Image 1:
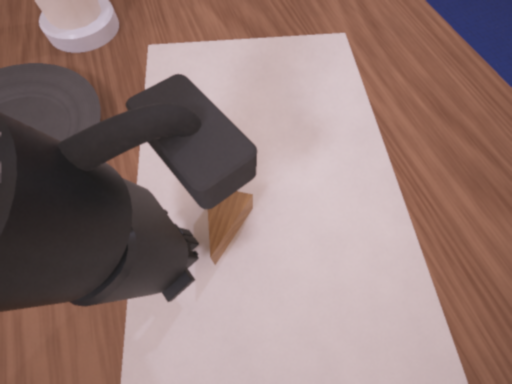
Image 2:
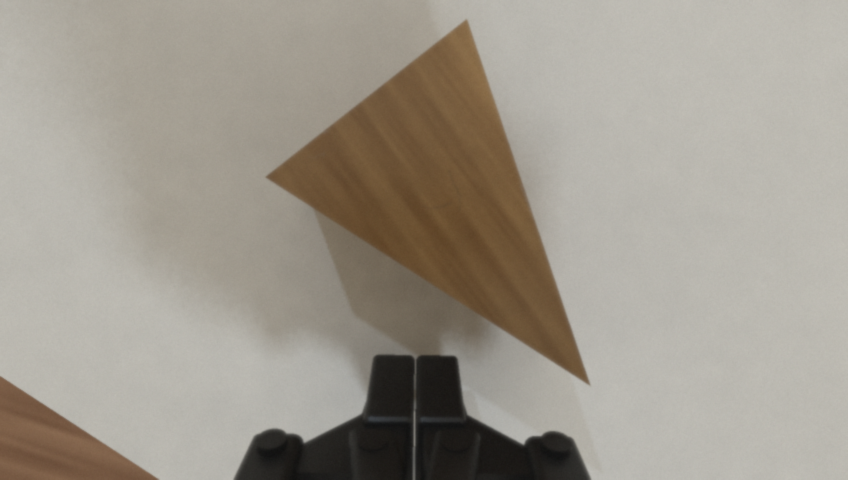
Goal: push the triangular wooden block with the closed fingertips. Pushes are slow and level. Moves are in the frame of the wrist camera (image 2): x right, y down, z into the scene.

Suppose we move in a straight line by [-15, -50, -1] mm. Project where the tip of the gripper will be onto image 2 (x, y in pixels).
[340, 153]

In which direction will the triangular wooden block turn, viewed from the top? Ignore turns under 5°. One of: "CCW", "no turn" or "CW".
CW
